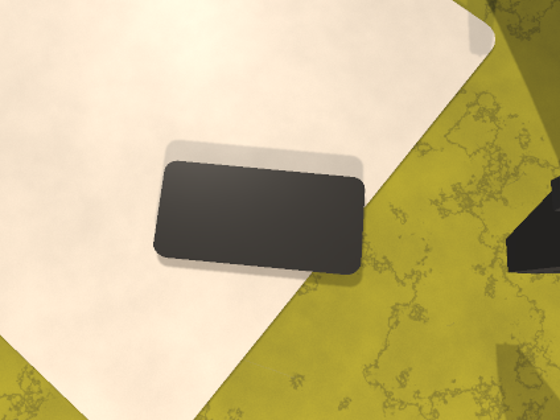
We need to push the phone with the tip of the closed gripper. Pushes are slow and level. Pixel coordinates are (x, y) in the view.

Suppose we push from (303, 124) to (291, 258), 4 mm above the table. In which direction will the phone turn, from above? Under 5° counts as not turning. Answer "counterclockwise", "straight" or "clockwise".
clockwise
